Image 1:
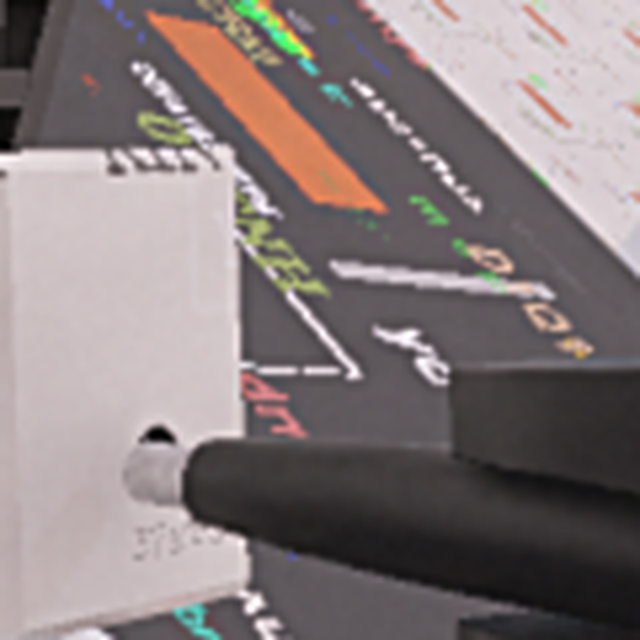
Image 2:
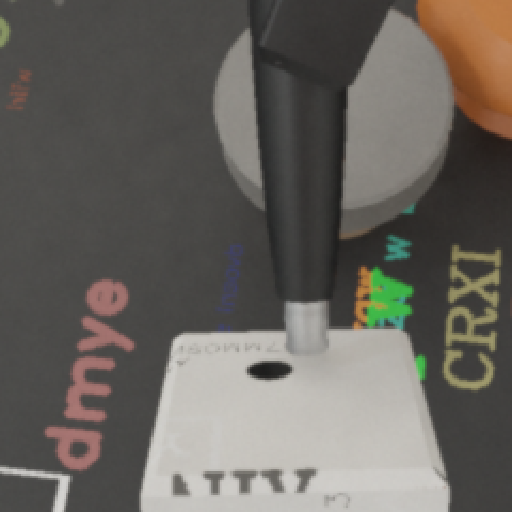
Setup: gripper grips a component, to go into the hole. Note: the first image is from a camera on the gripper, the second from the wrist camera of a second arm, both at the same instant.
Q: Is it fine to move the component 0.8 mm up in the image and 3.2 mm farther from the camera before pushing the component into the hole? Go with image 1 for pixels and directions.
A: Not yet. Swing the component's back end 4 degrees up in the image, pivoting on its tip. Then make that move, and guide it straight in.

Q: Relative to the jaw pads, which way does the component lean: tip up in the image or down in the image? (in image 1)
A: up
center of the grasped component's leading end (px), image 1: (142, 471)
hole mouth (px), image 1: (157, 458)
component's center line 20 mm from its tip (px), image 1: (419, 514)
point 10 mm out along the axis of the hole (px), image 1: (287, 467)
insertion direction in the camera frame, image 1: [-0.77, 0.02, 0.63]
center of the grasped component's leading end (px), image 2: (307, 349)
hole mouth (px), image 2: (269, 370)
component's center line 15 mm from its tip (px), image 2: (303, 182)
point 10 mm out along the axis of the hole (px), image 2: (266, 262)
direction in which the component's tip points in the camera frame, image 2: [0.02, 0.97, 0.24]
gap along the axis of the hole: 1.7 mm
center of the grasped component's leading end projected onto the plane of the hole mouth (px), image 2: (307, 367)
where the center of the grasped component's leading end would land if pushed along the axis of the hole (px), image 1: (121, 470)

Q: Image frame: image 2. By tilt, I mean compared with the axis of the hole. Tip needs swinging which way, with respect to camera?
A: Away from the camera.

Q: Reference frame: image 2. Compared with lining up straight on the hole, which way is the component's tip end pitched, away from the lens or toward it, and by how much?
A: Toward the lens, 4°

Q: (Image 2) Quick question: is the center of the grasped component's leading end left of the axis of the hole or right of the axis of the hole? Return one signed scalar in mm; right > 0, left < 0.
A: 3.3

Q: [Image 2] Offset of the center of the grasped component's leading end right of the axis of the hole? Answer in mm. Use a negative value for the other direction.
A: 3.3
